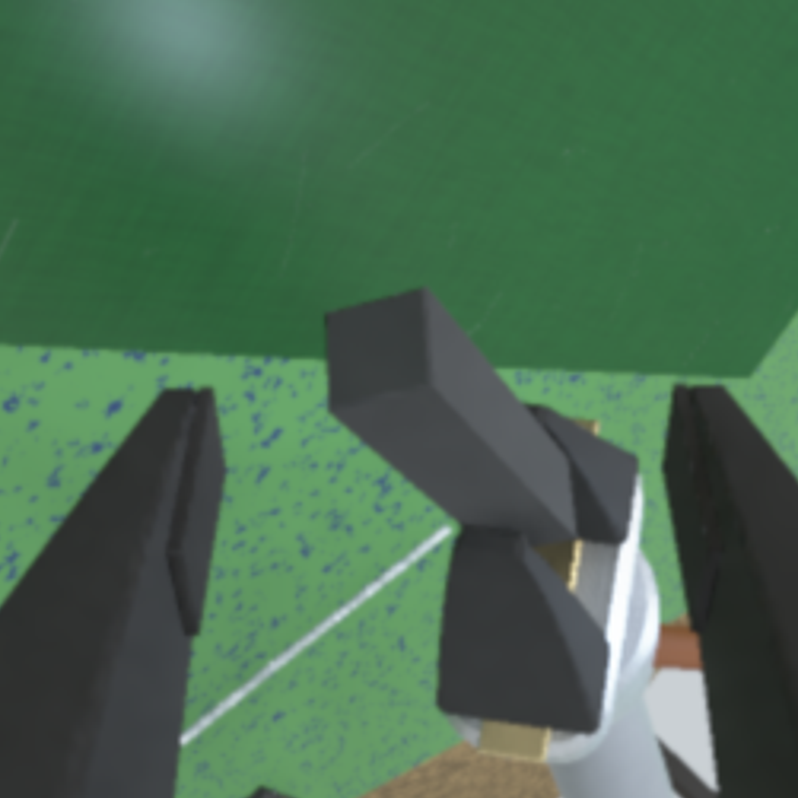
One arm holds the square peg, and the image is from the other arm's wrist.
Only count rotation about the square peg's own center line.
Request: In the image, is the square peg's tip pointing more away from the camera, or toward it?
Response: Toward
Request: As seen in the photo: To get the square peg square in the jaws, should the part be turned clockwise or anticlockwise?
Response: Clockwise
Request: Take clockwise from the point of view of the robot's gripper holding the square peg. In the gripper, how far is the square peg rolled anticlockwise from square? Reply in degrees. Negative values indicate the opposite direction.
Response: -15.5
